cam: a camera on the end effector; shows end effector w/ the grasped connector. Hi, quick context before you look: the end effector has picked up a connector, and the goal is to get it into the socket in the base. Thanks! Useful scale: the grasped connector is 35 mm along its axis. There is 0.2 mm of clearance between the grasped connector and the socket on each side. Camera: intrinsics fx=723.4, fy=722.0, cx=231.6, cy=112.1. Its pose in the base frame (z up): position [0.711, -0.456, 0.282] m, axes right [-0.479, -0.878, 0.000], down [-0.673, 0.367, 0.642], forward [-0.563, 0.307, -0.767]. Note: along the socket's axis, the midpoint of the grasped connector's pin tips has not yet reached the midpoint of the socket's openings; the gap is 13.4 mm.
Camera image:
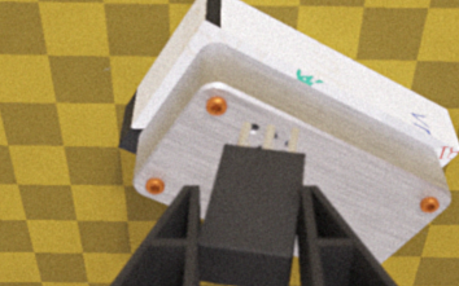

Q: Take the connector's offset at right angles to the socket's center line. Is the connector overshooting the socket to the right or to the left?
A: right

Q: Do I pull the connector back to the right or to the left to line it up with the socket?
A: left

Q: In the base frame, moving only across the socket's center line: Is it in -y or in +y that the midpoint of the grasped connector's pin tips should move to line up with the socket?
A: +y

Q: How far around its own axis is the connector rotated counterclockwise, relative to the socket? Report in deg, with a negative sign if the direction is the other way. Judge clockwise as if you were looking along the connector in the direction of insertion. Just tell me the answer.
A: +31

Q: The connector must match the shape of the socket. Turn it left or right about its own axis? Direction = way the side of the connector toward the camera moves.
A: right

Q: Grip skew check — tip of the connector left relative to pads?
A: no

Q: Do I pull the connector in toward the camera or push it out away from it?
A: Push it out away from the camera, 14 mm.

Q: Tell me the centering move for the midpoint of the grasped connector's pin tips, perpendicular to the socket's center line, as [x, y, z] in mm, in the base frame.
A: [-12.4, 6.7, 0.0]

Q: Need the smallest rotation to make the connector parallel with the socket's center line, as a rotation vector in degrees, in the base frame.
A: [9, -4, 0]

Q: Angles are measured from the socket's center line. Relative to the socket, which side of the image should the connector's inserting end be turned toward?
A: Left

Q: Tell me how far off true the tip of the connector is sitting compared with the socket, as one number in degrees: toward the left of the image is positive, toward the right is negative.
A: -10°

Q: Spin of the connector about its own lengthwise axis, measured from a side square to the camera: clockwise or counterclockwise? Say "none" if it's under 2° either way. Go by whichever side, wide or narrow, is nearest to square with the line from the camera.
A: counterclockwise

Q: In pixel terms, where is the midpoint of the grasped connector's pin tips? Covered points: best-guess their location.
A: (270, 137)

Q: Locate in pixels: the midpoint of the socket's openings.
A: (266, 143)

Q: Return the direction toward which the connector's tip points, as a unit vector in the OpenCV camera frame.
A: [0.17, -0.64, 0.74]

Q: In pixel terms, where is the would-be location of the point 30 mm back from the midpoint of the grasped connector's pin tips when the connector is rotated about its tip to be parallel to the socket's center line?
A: (277, 248)

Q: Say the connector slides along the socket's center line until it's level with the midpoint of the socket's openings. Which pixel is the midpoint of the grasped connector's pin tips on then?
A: (267, 97)
